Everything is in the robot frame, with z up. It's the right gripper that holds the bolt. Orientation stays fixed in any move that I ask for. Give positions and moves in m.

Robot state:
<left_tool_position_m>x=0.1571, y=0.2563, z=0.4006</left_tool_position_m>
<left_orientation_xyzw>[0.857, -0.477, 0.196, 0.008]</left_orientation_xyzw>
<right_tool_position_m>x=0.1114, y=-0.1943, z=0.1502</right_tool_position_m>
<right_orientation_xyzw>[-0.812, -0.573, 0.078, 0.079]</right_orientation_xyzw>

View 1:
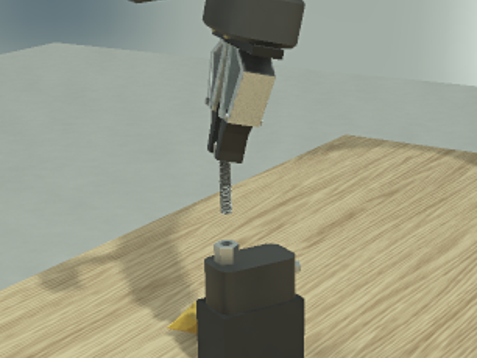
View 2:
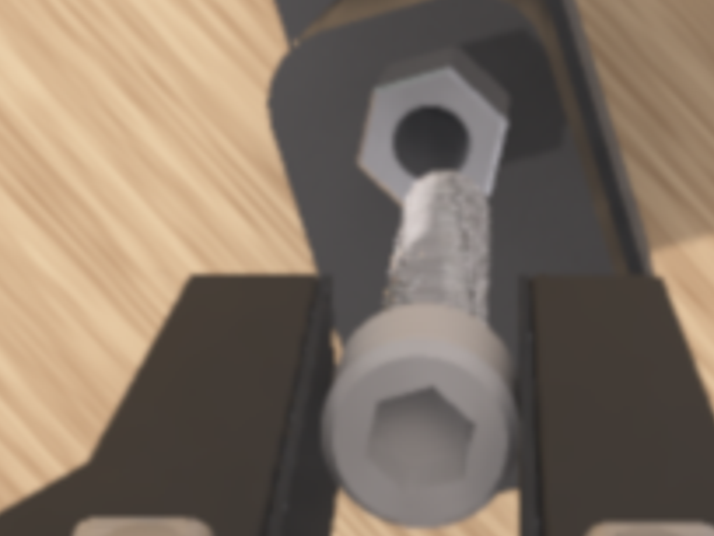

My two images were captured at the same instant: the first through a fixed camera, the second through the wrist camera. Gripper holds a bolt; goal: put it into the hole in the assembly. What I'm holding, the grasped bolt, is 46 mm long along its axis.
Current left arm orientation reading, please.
[0.857, -0.477, 0.196, 0.008]
